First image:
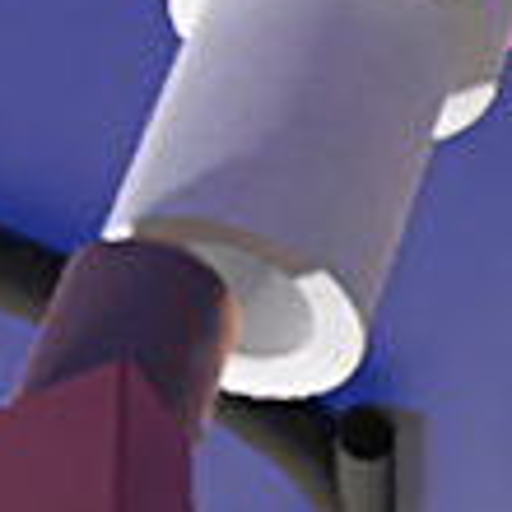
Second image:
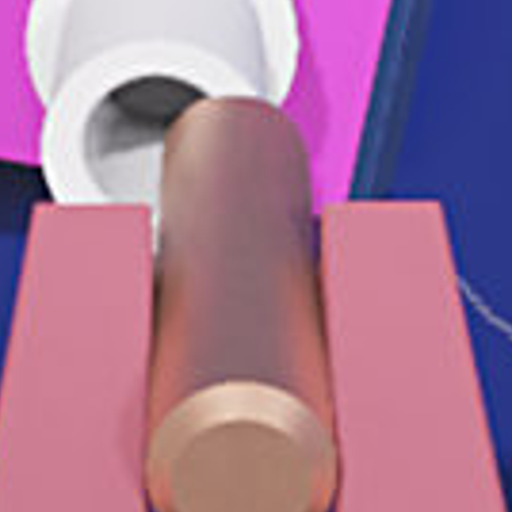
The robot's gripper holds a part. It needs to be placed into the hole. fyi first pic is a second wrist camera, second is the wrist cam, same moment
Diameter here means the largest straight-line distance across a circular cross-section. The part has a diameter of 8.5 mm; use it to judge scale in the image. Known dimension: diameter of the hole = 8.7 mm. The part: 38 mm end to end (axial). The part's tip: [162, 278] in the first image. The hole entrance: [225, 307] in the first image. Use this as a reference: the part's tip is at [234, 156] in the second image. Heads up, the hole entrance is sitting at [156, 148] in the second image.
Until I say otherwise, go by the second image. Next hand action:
Move the part 4.5 mm left. Then guide it straight in.
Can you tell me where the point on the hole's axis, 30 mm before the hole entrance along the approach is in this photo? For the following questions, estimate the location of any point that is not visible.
[144, 387]
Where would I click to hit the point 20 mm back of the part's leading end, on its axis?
[237, 308]
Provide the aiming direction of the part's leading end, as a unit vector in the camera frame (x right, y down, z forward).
[0.00, -0.20, 0.98]
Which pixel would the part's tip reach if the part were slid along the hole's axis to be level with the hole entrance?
[234, 143]
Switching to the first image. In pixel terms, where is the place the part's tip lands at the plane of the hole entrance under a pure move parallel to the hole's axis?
[175, 245]
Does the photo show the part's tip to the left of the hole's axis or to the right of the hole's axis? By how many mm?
Left, 3.2 mm
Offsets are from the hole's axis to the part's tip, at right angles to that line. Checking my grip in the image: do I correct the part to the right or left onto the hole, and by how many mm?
Right, 3.2 mm
